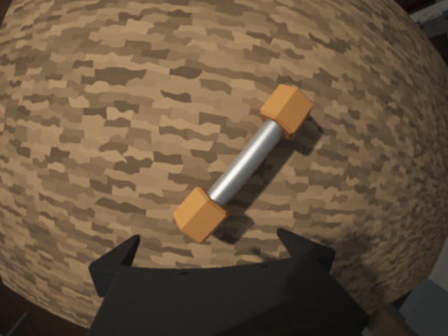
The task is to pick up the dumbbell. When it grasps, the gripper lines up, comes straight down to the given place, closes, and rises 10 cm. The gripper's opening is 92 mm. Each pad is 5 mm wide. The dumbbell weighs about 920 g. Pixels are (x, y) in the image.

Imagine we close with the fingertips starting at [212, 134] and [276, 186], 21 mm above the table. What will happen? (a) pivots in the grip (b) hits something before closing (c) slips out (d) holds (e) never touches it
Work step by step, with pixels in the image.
Way in: clear.
The fingers overlap it by 12 mm from their tips.
Width at the pads: 23 mm
Once gripped, the pads press on it head-on.
Weight: about 920 g
Center of mass: [246, 163], 2 mm horizontally from the middle of where it's gripped
The pads can hold that.
Answer: d
